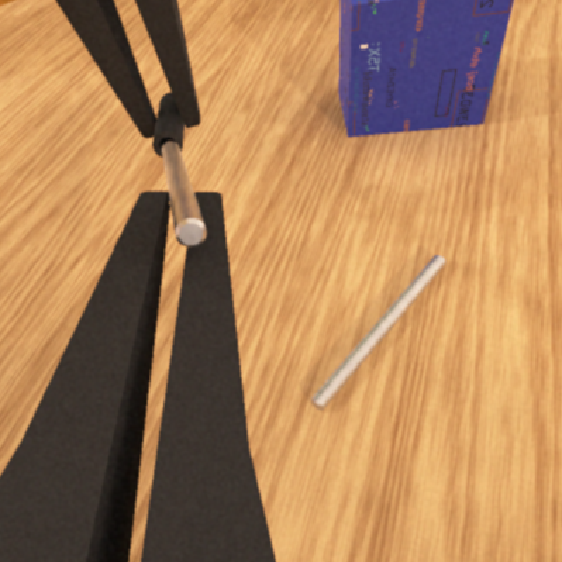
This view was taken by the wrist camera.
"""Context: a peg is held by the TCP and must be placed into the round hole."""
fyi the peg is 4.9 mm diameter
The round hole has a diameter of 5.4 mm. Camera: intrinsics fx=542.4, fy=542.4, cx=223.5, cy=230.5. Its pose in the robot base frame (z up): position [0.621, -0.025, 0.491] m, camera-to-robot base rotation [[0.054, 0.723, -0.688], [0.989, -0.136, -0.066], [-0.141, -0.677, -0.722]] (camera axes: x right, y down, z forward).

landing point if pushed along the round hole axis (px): (173, 129)
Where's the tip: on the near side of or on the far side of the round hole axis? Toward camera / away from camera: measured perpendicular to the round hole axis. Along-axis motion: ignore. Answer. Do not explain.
near side
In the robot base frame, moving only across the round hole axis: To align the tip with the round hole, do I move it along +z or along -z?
-z
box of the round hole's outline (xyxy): [158, 137, 176, 153]
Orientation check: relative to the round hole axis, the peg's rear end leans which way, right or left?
right
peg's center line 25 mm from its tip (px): (175, 169)
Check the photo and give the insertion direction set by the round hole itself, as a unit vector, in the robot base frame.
[-0.98, 0.00, -0.19]
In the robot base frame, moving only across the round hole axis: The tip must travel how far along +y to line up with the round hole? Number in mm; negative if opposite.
-2.7
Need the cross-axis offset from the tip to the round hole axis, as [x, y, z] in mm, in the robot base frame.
[0.9, -2.7, -4.8]
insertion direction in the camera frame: [-0.03, -0.59, 0.81]
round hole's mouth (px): (167, 145)
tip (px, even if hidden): (170, 149)
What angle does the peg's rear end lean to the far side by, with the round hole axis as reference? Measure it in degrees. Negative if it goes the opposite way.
-17.5
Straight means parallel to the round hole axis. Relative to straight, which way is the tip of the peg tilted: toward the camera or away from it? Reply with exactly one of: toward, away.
away
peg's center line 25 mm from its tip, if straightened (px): (165, 198)
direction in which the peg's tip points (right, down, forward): [-0.14, -0.32, 0.94]
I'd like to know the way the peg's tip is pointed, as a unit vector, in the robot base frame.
[-0.89, -0.15, -0.44]
